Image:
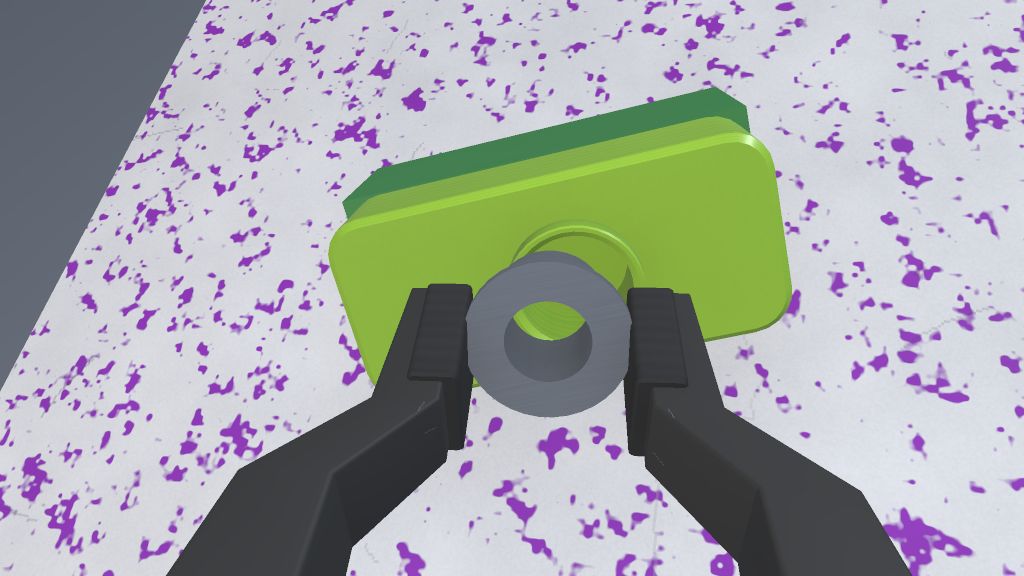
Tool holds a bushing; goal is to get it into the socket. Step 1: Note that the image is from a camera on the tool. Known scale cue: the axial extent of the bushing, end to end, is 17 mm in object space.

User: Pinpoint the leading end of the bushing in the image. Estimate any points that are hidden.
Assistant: [549, 304]
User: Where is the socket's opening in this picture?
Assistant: [575, 293]
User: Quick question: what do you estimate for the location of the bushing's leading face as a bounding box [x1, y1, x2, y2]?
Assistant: [493, 250, 606, 355]
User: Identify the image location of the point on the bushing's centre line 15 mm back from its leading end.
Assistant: [548, 337]
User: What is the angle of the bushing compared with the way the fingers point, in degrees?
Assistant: 17 deg
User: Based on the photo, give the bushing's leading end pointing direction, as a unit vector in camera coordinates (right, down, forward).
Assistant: [0.06, -0.36, 0.93]
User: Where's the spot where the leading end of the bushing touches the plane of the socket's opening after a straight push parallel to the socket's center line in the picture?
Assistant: [551, 280]
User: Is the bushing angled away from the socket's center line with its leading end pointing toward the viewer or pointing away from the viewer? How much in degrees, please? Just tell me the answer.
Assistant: toward, 1 deg
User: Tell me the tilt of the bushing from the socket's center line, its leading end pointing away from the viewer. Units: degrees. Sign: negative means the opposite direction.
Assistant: -1
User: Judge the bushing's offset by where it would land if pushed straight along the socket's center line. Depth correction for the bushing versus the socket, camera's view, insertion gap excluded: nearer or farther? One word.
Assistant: farther
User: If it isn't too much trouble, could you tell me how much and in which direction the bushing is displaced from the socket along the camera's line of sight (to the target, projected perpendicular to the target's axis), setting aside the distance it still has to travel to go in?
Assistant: 3 mm toward the camera
